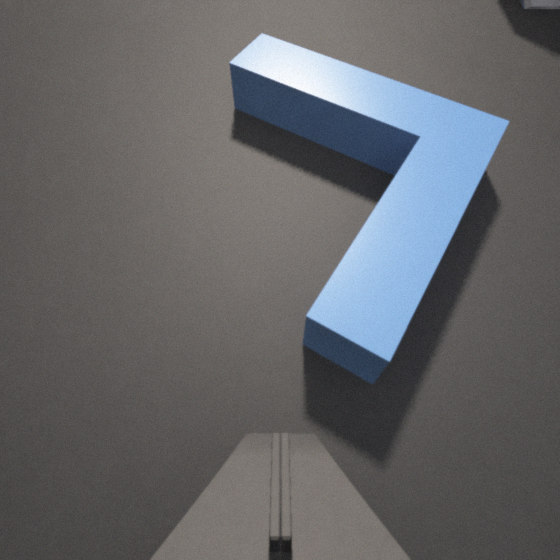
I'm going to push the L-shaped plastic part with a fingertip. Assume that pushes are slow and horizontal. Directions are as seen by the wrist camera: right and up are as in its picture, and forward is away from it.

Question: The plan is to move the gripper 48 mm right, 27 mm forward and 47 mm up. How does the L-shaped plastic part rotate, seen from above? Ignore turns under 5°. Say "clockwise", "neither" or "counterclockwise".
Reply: counterclockwise
